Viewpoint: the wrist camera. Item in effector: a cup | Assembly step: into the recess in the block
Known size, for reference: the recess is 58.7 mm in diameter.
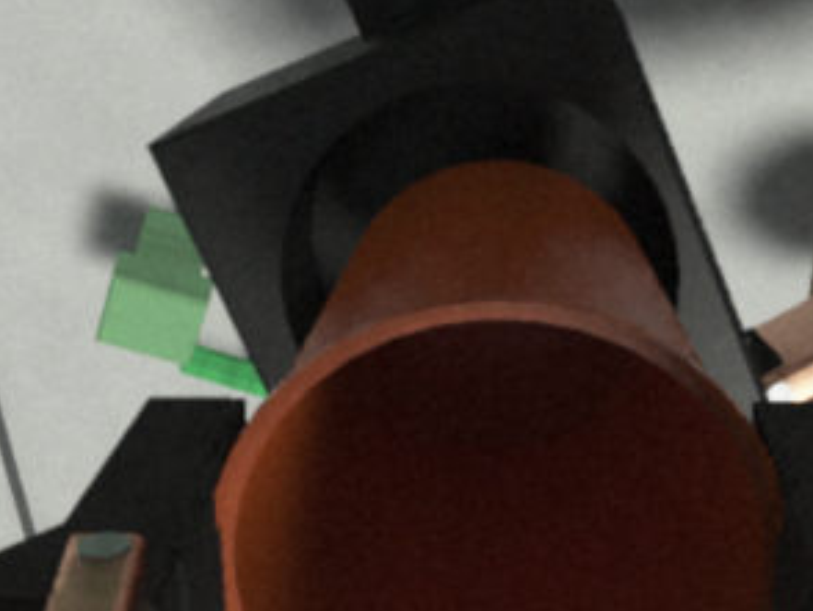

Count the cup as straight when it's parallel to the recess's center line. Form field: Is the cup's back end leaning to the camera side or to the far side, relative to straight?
The back end leans 4° to the far side.

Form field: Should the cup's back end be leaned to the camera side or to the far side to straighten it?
The back end should be leaned 4° to the camera side.

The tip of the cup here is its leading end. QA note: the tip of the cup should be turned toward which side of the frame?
Right

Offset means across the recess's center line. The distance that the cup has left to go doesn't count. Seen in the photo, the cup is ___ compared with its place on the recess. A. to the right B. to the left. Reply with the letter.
A

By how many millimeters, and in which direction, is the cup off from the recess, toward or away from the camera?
3.2 mm away from the camera
